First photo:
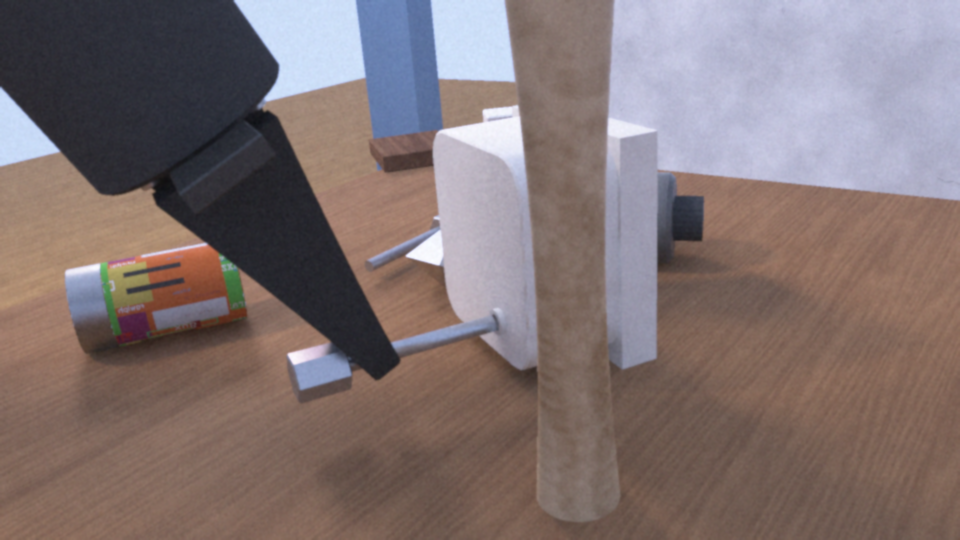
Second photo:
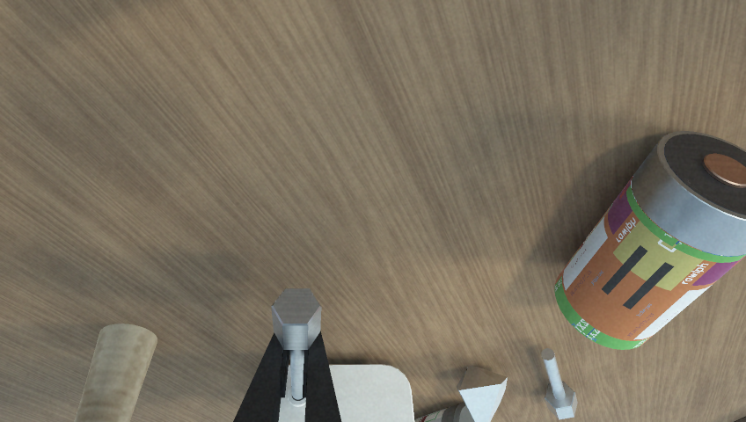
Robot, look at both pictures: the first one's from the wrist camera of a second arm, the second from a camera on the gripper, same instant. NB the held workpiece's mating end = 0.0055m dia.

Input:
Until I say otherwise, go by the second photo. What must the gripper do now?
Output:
It's lined up and straight, so slide it straight in.
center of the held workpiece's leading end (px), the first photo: (492, 323)
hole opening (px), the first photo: (495, 322)
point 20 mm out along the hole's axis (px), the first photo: (439, 338)
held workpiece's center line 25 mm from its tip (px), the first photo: (421, 343)
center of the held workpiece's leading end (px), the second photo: (298, 392)
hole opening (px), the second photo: (298, 394)
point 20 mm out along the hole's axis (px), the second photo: (298, 372)
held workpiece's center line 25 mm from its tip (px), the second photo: (297, 365)
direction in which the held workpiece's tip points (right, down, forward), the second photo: [-0.10, 0.68, 0.73]
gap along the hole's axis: 1.2 mm
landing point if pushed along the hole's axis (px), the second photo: (298, 393)
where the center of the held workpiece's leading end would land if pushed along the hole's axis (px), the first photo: (495, 322)
